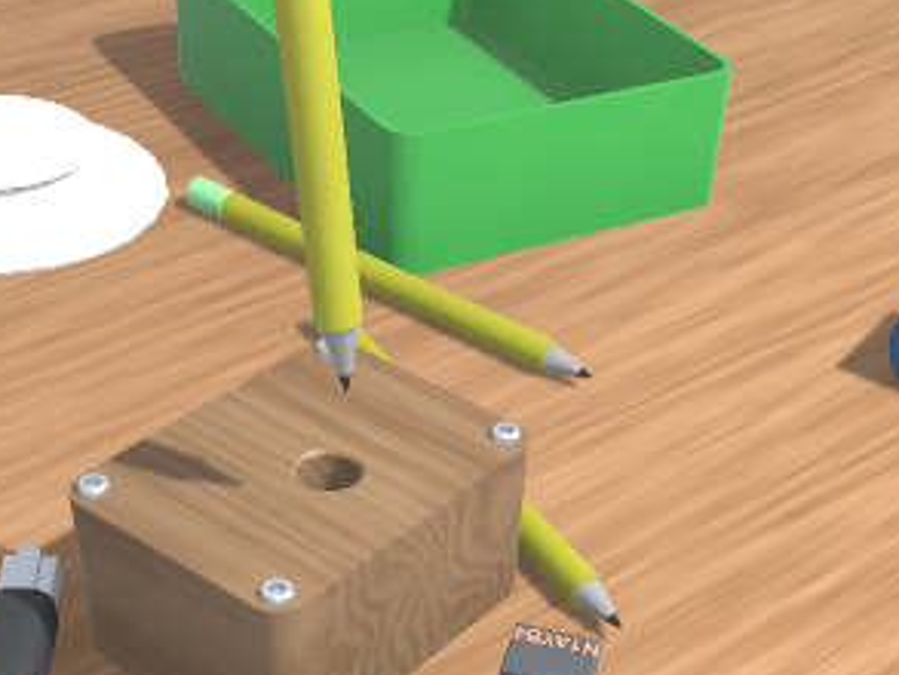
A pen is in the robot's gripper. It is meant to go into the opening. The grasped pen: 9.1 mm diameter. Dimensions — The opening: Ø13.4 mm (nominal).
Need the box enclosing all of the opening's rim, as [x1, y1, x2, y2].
[296, 451, 360, 488]

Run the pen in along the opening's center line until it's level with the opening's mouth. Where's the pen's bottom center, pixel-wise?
[346, 511]

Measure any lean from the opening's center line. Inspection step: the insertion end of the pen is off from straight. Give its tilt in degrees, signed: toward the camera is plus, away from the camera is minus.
7°

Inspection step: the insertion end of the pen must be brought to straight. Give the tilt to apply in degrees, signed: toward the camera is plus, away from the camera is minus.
-7°

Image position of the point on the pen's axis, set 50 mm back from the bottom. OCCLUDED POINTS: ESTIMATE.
[314, 110]

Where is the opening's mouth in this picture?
[328, 469]

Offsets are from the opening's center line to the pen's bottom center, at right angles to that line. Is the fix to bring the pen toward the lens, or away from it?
Away from the lens, 14.3 mm.

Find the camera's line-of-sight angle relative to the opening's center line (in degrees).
55 degrees

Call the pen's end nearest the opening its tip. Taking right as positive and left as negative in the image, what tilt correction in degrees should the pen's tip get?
-6°

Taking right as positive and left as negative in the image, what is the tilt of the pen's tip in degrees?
6°

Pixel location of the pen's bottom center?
[346, 389]

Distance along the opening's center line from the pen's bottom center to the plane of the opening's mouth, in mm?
27.9 mm
